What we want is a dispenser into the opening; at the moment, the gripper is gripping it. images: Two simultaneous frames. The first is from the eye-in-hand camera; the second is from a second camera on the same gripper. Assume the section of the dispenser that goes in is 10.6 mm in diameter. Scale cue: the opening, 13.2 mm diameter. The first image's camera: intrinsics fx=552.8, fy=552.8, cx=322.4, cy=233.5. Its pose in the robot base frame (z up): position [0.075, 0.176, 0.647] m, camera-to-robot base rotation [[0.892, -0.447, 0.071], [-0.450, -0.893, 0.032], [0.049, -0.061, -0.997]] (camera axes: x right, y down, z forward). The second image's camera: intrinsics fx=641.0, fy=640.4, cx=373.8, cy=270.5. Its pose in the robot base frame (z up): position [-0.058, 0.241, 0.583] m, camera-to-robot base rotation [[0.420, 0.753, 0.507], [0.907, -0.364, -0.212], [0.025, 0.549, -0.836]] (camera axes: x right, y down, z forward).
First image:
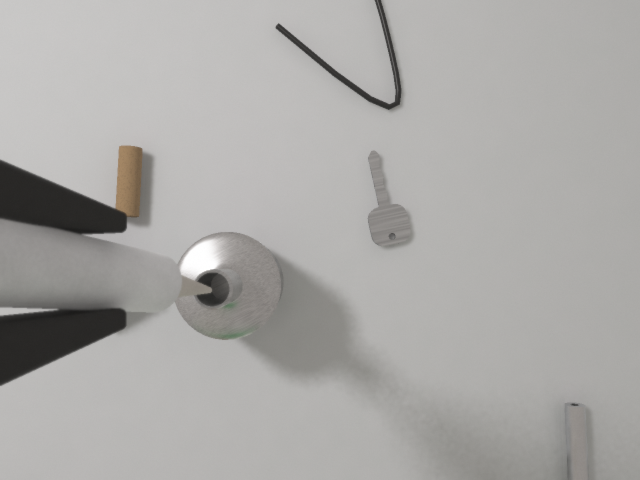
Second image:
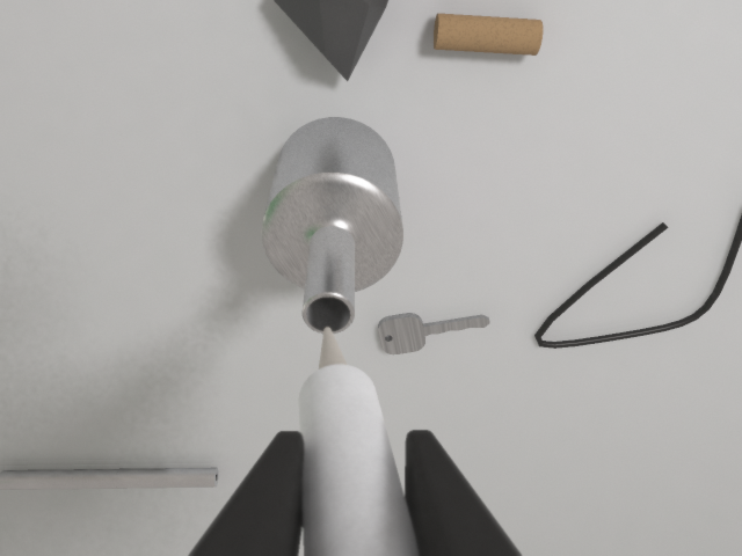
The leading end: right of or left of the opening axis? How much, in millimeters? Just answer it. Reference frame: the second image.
0.0 mm
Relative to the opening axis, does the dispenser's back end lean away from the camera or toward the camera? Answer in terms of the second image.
toward
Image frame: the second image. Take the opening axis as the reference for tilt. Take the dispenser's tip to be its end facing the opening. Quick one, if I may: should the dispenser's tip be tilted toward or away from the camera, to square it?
Toward
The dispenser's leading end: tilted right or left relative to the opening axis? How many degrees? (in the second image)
left, 4.7°
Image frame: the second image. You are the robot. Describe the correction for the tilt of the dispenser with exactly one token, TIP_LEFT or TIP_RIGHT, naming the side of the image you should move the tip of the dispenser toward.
TIP_RIGHT
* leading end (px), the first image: x=209, y=290
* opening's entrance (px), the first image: x=212, y=289
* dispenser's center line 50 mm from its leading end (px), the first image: x=137, y=280
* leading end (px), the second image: x=327, y=330
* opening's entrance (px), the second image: x=328, y=314
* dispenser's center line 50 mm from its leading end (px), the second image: x=341, y=422
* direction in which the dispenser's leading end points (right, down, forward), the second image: [-0.13, -0.31, 0.94]
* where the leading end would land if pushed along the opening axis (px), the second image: x=328, y=314
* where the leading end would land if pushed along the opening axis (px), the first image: x=212, y=289
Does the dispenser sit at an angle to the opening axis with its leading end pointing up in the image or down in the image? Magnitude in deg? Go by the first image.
down, 5.5°
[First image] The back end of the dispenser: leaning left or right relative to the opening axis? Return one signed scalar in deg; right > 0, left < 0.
-15.2
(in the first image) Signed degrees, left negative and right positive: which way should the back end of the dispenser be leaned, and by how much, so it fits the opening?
+15.2°
